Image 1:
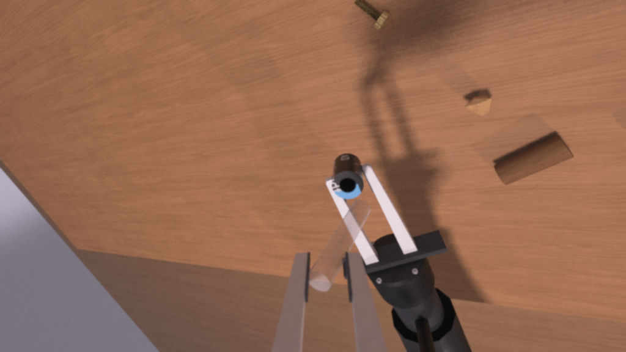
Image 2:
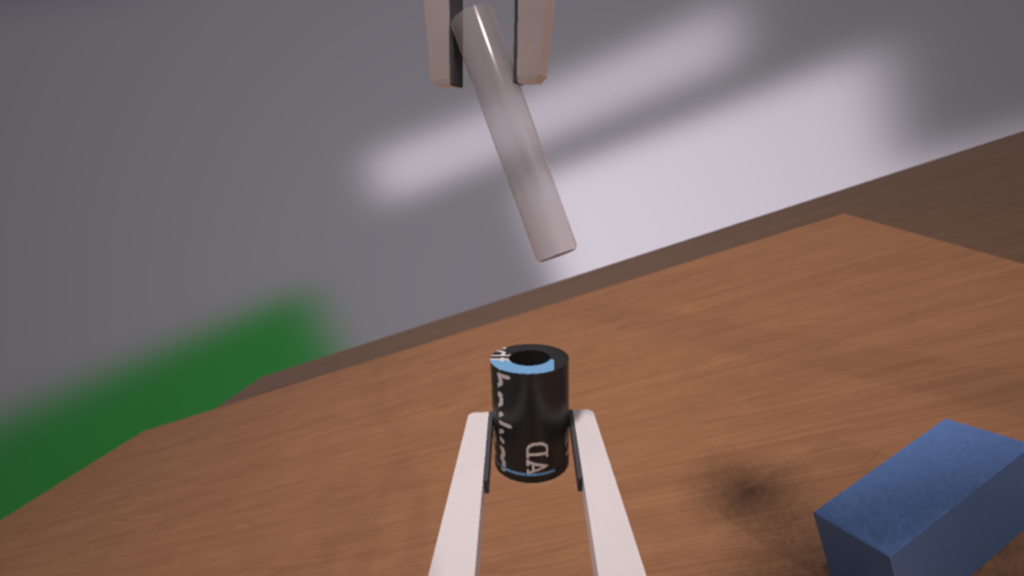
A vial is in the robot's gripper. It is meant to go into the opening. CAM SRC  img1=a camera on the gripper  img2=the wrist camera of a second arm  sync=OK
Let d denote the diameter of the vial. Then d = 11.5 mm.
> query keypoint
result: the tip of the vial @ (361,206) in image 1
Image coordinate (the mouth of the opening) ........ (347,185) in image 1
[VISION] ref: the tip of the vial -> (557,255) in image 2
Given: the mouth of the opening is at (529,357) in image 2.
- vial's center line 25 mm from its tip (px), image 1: (348,229)
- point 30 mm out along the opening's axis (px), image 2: (527,255)
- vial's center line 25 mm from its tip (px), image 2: (525,166)
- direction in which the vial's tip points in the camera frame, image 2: [0.35, 0.93, 0.10]
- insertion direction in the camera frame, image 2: [0.03, 0.97, 0.24]
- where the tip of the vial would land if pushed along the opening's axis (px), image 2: (558,360)
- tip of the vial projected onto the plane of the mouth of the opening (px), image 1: (359,184)
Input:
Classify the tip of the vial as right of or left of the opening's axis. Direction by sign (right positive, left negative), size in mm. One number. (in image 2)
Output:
+8.3
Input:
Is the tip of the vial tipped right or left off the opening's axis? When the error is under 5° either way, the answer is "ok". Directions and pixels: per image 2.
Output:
right
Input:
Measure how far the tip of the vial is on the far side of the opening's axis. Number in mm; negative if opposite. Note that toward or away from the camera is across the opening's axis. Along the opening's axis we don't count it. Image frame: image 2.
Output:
-2.1
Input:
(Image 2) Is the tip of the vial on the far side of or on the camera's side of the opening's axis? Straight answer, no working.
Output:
camera's side
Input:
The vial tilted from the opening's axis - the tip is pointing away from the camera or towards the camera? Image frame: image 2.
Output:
towards
